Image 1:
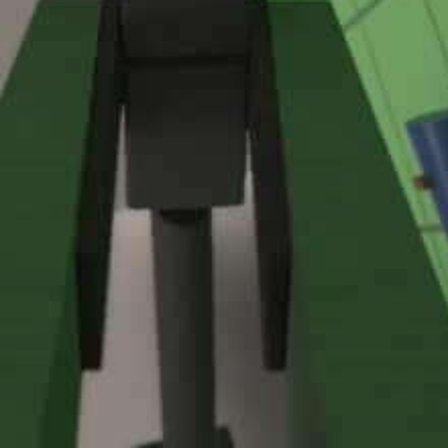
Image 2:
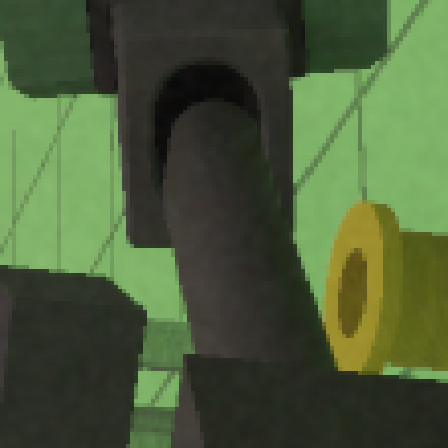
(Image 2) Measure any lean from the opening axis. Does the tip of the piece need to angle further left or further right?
Further right
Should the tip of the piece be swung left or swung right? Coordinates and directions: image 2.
It should be swung right.
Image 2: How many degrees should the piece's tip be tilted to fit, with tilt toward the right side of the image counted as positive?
2°
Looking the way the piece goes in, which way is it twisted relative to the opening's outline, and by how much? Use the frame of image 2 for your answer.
Clockwise, 10°
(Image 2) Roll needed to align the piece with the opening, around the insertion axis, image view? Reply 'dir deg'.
ccw 10
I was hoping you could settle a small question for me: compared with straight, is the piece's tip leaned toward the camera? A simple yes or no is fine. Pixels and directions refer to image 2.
Yes
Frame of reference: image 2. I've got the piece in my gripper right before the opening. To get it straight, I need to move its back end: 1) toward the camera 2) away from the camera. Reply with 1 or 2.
1
